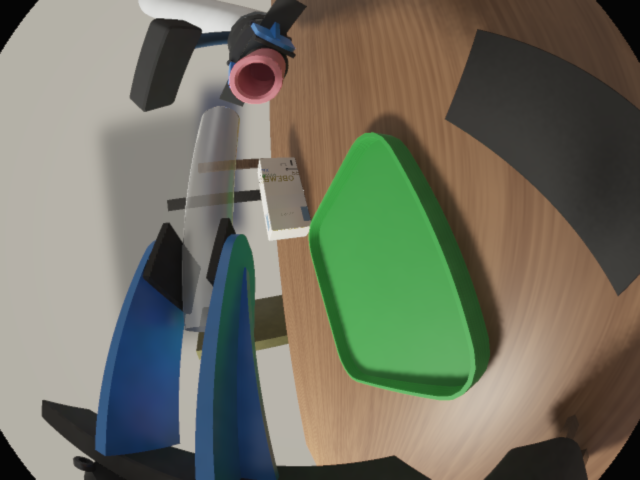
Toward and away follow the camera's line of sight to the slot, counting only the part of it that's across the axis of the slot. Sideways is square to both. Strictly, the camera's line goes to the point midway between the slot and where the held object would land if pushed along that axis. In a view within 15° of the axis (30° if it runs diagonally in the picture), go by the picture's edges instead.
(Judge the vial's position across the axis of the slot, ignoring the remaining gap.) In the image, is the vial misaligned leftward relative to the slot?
Yes
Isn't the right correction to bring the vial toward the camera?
Yes
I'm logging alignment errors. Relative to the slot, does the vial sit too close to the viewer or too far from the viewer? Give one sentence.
It sits too far from the viewer.
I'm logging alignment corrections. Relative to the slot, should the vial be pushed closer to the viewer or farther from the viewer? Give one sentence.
It should be pushed closer to the viewer.
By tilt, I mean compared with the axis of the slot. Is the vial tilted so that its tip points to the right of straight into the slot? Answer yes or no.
no
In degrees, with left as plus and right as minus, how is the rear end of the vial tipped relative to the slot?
-16°
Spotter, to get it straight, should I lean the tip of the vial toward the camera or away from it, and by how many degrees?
Away from the camera, 17°
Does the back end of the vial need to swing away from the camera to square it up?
No
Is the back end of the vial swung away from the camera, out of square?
Yes
